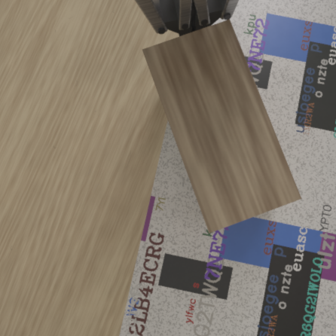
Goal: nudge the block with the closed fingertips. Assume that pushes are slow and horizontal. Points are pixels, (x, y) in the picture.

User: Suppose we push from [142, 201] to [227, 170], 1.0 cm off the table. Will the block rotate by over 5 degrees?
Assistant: Yes.
